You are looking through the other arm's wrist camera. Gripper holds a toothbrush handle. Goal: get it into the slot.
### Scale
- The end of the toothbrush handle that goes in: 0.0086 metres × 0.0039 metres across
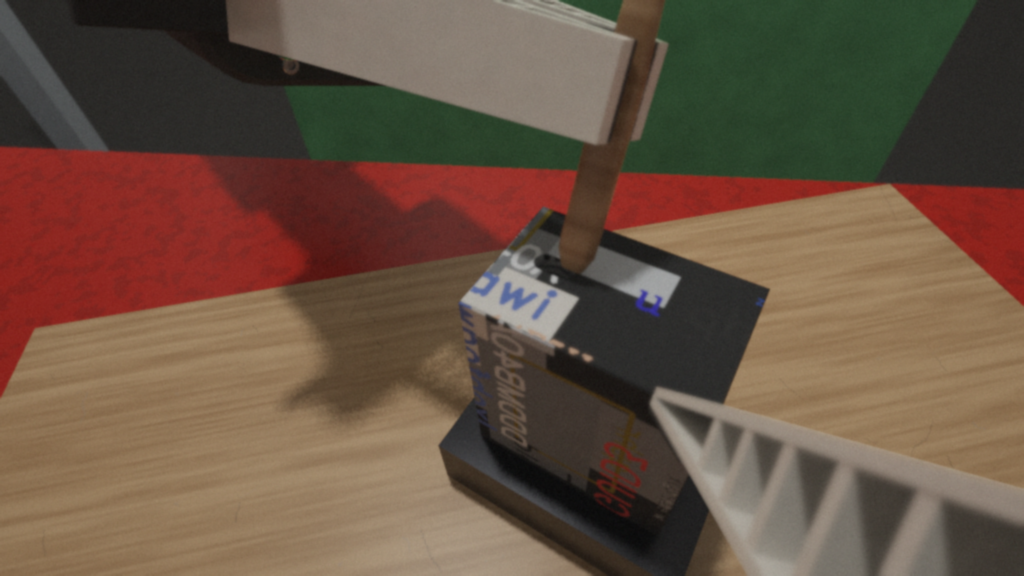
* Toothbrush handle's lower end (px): [572, 268]
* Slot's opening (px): [554, 266]
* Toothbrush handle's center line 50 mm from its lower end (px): [638, 20]
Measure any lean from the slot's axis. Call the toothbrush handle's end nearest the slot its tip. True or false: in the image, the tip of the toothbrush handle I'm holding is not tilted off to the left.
False
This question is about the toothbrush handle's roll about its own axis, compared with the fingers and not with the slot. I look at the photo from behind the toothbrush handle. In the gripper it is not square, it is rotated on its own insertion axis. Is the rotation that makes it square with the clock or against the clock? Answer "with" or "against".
with
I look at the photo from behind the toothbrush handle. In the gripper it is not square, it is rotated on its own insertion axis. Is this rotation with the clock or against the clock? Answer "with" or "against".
against
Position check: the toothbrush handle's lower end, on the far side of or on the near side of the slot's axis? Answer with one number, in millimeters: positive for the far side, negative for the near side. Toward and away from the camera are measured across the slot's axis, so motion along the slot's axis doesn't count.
-3.2
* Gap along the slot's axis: 2.8 mm
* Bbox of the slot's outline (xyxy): [533, 253, 575, 278]
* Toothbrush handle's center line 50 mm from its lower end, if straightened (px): [587, 41]
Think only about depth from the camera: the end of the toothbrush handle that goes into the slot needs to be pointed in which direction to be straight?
Away from the camera
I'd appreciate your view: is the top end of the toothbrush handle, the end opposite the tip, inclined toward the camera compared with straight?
No
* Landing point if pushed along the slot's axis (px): [571, 276]
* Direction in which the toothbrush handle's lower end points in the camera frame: [-0.18, 0.84, 0.51]
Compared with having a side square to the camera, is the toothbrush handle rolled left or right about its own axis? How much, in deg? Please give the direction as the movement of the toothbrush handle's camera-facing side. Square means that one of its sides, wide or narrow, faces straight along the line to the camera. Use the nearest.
Left, 18°
